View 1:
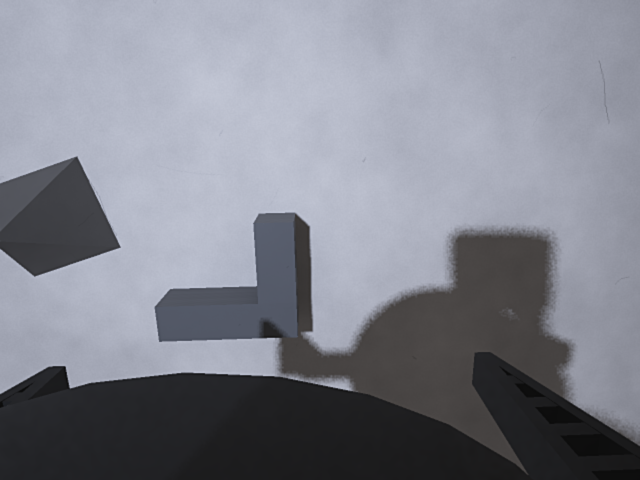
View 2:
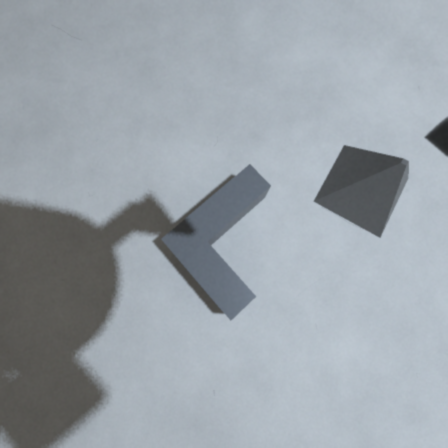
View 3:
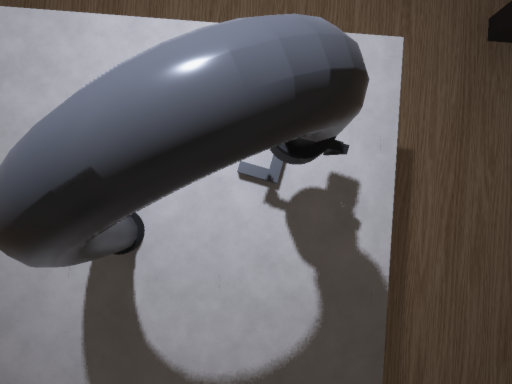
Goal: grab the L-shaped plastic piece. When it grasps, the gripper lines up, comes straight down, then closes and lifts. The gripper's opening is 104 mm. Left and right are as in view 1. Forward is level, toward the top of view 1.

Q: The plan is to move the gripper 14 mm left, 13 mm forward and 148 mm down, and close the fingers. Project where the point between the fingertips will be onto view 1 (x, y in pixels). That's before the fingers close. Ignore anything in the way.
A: [268, 213]

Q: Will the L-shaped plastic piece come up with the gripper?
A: Yes.
